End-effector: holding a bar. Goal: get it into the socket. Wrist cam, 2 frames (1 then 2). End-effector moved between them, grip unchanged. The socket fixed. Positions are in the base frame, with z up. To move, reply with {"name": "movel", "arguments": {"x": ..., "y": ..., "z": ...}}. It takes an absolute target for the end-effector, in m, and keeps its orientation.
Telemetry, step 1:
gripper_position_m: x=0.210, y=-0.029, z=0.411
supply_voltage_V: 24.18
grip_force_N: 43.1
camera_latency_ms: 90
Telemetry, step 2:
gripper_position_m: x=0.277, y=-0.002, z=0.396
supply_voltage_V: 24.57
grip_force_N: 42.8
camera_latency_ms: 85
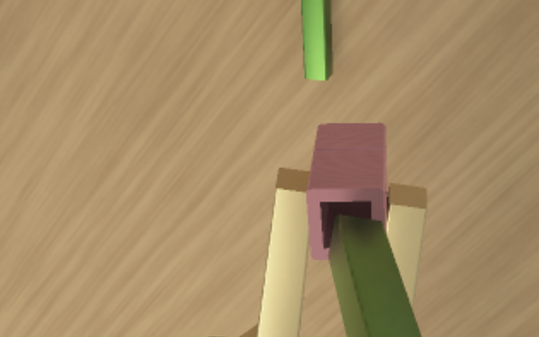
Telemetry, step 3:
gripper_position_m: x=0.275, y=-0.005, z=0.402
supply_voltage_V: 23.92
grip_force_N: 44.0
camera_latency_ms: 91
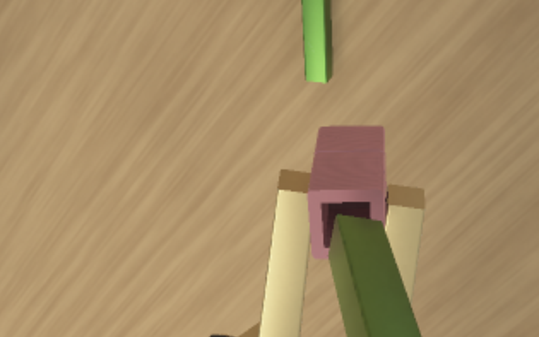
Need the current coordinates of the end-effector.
x=0.275, y=-0.005, z=0.402
